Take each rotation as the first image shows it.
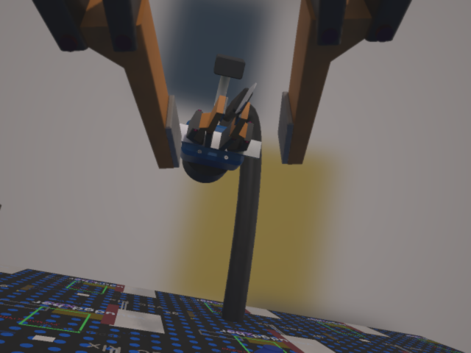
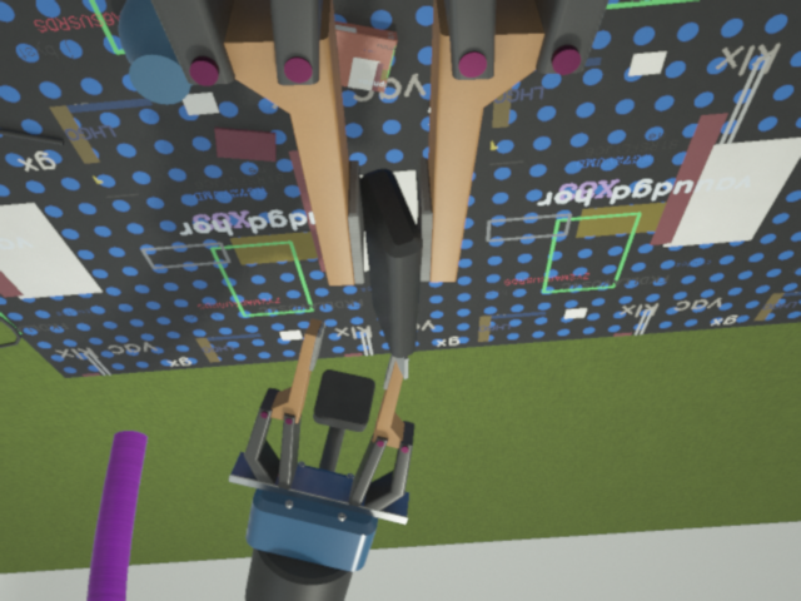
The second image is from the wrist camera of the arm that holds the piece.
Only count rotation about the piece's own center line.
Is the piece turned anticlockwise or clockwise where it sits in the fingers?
clockwise

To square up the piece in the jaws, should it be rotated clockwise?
no
